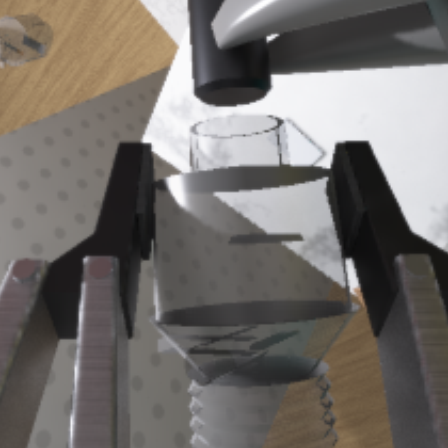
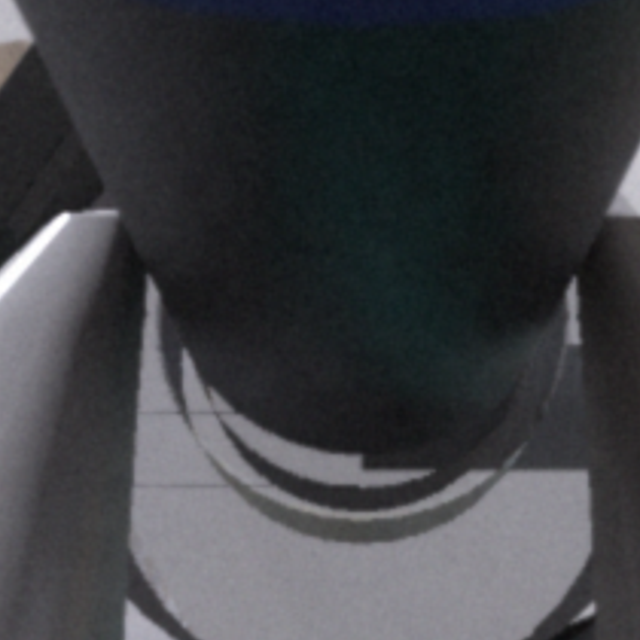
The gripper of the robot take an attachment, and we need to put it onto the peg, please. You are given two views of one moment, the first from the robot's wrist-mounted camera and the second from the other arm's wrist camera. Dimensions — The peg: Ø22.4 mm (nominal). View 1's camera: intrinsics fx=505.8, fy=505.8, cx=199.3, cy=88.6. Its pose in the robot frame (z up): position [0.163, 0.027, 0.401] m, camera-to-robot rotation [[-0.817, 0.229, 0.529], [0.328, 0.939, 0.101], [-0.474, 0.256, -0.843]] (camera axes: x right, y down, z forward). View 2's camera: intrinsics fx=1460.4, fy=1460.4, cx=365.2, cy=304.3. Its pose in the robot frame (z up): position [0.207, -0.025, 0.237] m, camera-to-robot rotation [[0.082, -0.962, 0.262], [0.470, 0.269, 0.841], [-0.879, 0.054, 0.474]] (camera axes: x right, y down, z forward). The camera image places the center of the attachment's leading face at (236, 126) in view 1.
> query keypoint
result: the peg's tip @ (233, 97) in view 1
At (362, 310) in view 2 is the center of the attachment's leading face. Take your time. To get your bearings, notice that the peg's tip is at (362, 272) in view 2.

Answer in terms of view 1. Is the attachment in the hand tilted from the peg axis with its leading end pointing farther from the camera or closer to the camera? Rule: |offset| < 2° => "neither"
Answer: neither
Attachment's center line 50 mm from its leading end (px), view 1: (253, 324)
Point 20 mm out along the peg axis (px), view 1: (239, 168)
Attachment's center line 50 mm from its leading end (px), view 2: (361, 443)
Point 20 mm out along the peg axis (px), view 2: (361, 351)
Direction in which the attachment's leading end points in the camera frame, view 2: [0.00, -0.26, -0.97]
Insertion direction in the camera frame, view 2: [0.00, -0.26, -0.96]
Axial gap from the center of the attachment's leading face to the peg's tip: 8.5 mm
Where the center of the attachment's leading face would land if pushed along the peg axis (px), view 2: (362, 273)
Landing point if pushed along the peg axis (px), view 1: (233, 97)
